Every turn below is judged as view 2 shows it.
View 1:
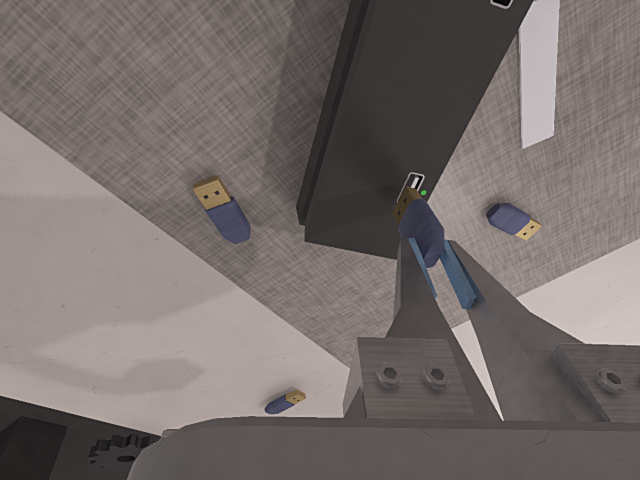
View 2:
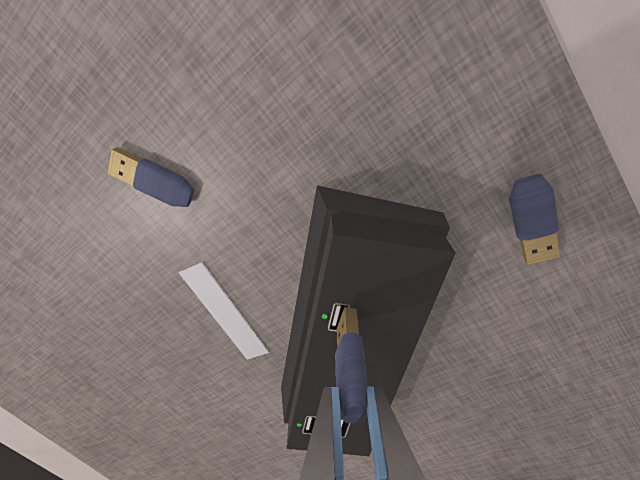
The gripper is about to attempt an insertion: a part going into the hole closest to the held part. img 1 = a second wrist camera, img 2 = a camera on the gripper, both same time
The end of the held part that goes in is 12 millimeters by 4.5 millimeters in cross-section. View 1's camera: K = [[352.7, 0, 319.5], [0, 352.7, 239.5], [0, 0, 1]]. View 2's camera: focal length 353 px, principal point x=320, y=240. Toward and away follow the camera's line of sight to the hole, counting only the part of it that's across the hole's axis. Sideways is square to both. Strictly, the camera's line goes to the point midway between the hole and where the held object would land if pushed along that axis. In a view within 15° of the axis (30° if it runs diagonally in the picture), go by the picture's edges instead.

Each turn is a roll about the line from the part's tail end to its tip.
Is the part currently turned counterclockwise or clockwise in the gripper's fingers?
Clockwise
